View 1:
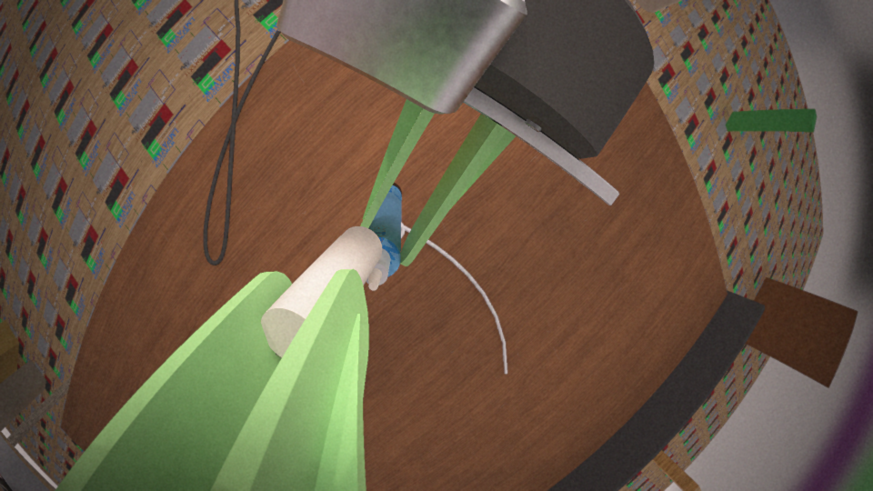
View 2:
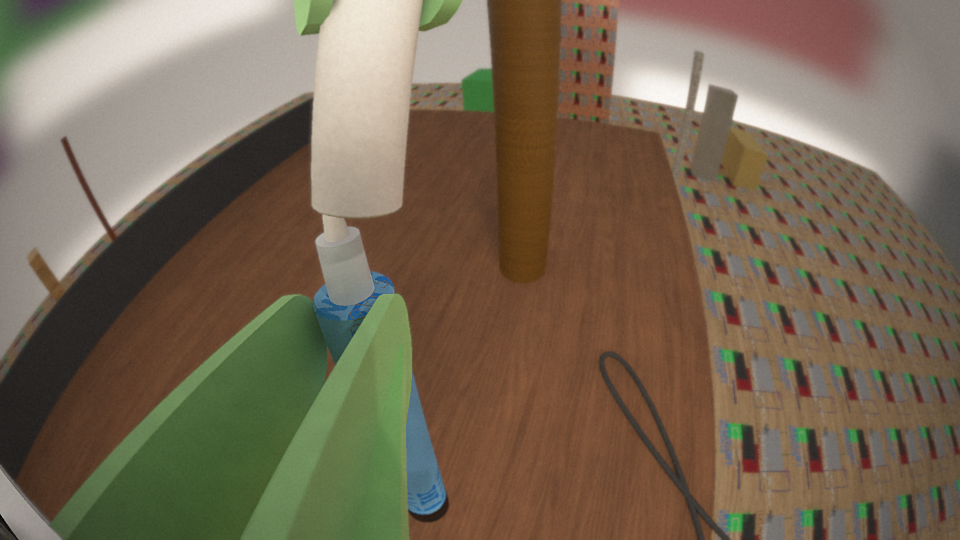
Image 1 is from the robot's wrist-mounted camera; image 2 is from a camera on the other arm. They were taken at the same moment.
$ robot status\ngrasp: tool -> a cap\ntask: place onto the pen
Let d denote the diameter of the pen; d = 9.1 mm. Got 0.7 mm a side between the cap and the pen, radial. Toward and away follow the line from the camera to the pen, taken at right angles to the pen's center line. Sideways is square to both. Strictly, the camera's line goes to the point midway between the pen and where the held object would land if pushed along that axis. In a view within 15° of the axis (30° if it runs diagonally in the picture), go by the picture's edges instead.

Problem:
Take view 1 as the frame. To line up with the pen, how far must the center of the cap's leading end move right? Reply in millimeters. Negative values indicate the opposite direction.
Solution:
5.9

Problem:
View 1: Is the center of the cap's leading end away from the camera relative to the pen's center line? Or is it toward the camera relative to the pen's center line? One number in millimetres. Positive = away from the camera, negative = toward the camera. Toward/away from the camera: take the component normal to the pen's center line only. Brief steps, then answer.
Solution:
View 1: leading end at (361, 246), pen at (373, 286)
View 2: leading end at (356, 204), pen at (327, 194)
Let g be the gap along the axis, d the offset away from view 1's camera, and s the offset to the right in view 1
s ≈ -5.9 mm
In view 1 it looks -10.3 mm out along the axis: 0.49 g + 0.87 d + 0.05 s = -10.3
In view 2 it looks -2.3 mm out along the axis: 0.96 g + 0.27 d + 0.05 s = -2.3
Solving: g = 1.4 mm, d = -12.3 mm
So: -12.3

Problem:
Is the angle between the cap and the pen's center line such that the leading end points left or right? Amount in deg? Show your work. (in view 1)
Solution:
Leading end at (361, 246)
30 mm back along its center line: (316, 303)
If it were straight, that would be at (344, 304)
The difference has a component of 27.9 px left
At about 4.92 px/mm, that's 27.9 / 4.92 = 5.7 mm
Its tail end leans asin(5.7 / 30) = 11° that way, so its leading end points right
So: Right, 11°

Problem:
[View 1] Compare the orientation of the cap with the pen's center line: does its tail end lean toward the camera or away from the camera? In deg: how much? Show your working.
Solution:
Leading end at (361, 246)
30 mm back along its center line: (316, 303)
If it were straight, that would be at (344, 304)
The difference has a component of 6.9 px away from the camera
At about 4.12 px/mm, that's 6.9 / 4.12 = 1.7 mm
Its tail end leans asin(1.7 / 30) = 3° that way, so its leading end points toward the camera
So: Away, 3°
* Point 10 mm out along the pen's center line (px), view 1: (370, 304)
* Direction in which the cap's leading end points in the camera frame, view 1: [0.10, -0.37, 0.92]
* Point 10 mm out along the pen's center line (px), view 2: (317, 136)
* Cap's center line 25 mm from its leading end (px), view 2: (370, 18)
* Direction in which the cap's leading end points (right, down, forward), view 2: [-0.12, 0.90, 0.42]
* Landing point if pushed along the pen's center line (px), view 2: (358, 213)
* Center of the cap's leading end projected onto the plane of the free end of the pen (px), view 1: (361, 245)

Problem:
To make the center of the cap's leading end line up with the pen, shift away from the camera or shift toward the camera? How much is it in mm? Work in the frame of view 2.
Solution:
Away, 13.1 mm
